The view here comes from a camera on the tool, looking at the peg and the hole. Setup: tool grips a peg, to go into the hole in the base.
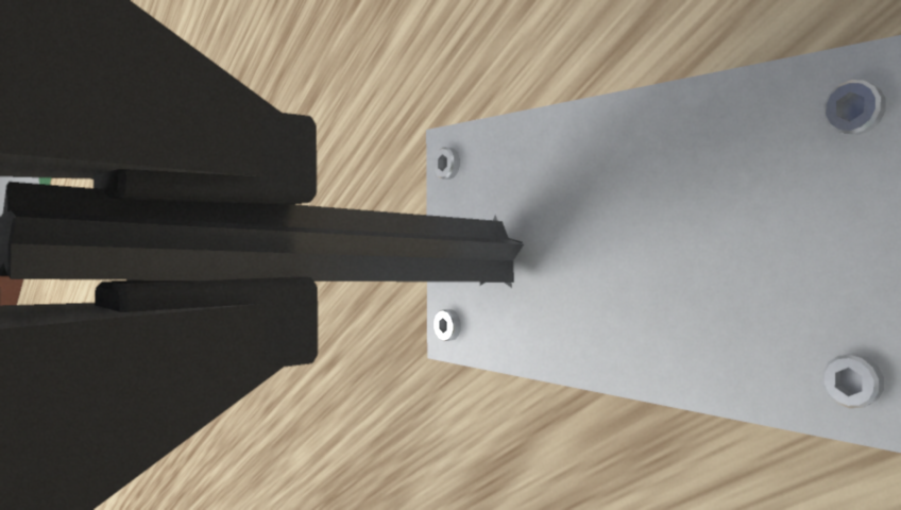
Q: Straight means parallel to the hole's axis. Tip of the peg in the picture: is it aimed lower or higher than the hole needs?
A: lower

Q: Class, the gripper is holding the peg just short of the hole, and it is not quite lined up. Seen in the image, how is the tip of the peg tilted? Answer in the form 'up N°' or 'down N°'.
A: down 3°

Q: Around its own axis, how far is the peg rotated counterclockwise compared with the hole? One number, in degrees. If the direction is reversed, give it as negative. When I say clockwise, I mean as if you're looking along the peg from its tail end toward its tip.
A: 0

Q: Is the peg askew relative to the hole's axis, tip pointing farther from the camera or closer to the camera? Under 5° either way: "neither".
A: neither

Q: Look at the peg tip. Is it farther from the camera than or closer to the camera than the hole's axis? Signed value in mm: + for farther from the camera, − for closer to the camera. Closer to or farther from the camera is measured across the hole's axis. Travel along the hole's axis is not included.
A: -2.9

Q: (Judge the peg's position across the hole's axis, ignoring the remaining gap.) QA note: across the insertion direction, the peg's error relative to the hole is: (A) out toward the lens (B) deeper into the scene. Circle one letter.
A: A

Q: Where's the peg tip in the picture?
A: (502, 254)

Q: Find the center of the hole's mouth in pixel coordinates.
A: (495, 254)

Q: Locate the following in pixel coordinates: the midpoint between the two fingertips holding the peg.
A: (297, 240)

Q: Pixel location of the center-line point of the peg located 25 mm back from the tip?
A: (333, 247)

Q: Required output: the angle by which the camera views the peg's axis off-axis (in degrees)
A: 46

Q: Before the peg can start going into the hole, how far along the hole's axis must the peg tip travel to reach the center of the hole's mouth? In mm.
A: 1.5 mm

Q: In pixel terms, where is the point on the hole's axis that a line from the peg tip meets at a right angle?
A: (487, 254)

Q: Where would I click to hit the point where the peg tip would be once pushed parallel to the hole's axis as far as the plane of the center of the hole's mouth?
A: (510, 254)
